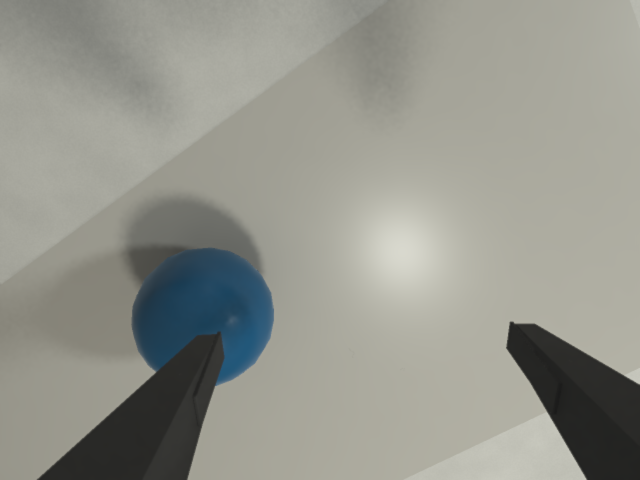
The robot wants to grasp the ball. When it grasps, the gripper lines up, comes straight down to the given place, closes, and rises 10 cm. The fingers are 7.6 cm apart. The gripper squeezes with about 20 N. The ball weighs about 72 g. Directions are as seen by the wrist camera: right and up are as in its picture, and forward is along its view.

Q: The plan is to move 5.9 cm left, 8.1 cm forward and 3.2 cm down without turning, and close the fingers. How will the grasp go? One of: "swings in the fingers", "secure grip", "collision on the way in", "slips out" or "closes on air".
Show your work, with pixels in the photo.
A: Open fingertips: (134, 372) and (300, 366)
Their height above the table: 3.7 cm
Way in: clear.
The fingers overlap it by 1.6 cm from their tips.
They meet a corner or a slope.
That's too steep for friction to hold.
Answer: slips out

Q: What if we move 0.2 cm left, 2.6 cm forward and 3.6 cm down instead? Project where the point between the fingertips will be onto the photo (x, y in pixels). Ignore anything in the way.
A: (351, 431)

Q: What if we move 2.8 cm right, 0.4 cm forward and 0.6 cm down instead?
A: (464, 359)

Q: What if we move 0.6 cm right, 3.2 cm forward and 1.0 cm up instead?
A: (372, 289)

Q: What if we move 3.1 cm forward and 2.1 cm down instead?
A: (355, 381)
